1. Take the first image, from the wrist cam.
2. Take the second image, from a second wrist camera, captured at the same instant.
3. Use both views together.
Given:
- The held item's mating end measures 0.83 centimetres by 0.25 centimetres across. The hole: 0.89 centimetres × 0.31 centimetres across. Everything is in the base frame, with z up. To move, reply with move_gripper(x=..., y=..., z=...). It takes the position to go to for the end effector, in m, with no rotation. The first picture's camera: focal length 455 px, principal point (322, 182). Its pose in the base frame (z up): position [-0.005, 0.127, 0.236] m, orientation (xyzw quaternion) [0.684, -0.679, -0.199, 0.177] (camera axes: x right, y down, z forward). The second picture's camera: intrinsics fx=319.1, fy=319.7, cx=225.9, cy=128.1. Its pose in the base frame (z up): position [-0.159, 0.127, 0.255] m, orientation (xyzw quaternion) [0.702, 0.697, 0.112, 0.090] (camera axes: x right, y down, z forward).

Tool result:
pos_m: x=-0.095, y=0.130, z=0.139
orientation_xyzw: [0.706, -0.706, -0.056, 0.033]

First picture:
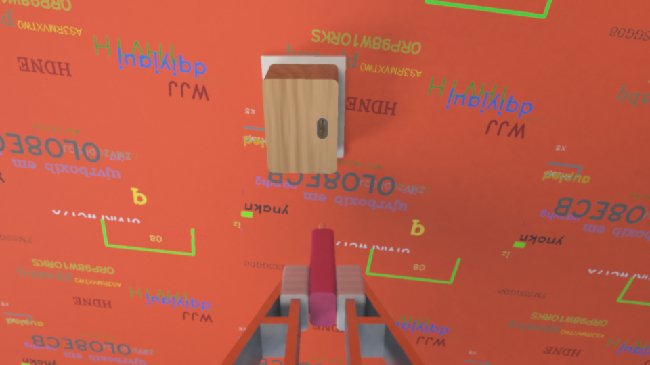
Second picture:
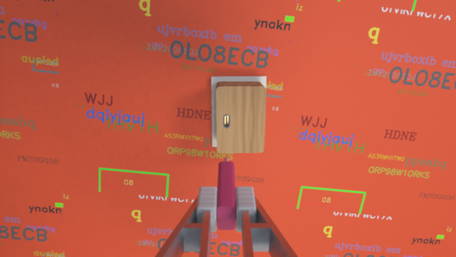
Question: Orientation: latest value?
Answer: [0.706, -0.706, -0.056, 0.033]
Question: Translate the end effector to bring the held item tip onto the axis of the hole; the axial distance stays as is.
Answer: move_gripper(x=-0.094, y=0.133, z=0.139)
